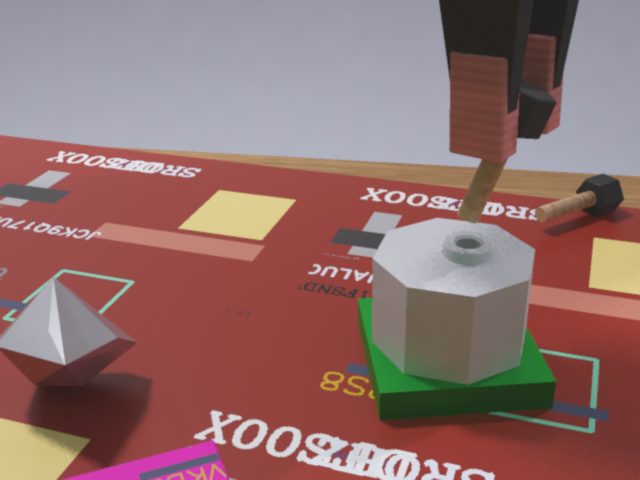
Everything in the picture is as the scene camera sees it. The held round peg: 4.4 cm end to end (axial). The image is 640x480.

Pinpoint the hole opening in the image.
(468, 241)

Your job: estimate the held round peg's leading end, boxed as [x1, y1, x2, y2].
[457, 211, 478, 223]

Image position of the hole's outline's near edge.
(467, 247)

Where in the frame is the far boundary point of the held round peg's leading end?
(467, 213)

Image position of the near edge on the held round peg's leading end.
(467, 221)

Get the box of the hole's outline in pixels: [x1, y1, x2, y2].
[455, 236, 480, 247]

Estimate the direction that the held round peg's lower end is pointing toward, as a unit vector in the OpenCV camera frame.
[-0.32, 0.84, 0.44]

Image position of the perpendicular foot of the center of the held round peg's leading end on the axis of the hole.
(469, 218)

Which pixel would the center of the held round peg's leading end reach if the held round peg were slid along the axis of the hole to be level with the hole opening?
(465, 240)

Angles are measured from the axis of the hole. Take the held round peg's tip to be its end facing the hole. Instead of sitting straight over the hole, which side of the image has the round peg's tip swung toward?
Left

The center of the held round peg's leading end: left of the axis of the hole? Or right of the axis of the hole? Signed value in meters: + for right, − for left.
-0.0008
